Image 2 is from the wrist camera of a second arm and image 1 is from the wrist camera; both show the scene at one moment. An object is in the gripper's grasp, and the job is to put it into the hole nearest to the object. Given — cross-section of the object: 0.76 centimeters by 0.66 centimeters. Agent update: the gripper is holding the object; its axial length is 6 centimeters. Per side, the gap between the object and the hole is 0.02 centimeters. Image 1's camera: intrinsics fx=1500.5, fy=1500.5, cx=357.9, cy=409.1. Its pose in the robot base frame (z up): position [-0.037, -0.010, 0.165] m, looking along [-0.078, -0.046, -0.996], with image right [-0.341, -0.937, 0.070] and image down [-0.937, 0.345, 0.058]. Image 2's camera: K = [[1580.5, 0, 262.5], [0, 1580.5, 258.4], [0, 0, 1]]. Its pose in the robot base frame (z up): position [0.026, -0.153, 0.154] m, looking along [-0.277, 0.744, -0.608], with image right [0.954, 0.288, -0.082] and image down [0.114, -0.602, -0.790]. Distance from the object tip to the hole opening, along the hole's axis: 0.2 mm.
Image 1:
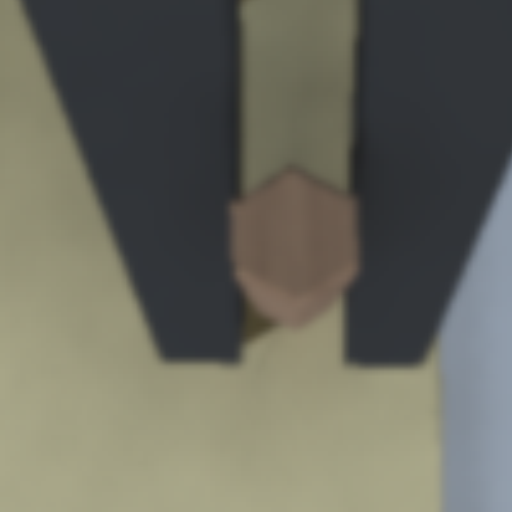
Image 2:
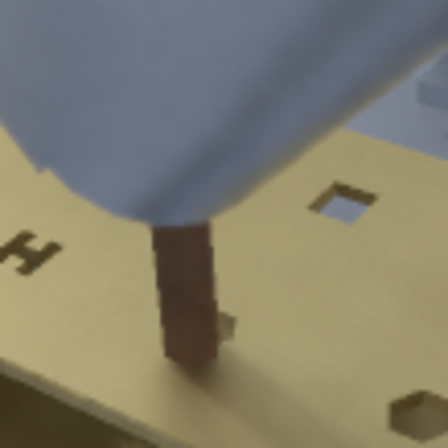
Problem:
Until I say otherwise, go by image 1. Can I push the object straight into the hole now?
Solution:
Not yet. Shift the object 4.6 mm to the left and 1.1 mm toward the bottom of the picture. Then push it straight in.
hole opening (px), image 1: [244, 303]
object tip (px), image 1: [294, 291]
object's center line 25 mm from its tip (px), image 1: [294, 274]
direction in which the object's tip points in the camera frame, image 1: [-0.04, -0.03, 1.00]
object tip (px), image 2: [192, 349]
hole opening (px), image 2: [208, 327]
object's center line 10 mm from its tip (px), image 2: [186, 287]
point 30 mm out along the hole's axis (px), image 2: [181, 131]
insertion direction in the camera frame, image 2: [0.08, 0.79, 0.61]
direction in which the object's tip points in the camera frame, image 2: [0.04, 0.79, 0.61]
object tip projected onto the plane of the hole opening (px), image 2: [192, 351]
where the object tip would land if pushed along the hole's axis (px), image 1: [294, 291]
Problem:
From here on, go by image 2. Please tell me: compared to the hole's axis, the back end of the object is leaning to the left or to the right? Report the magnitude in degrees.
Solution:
2° right
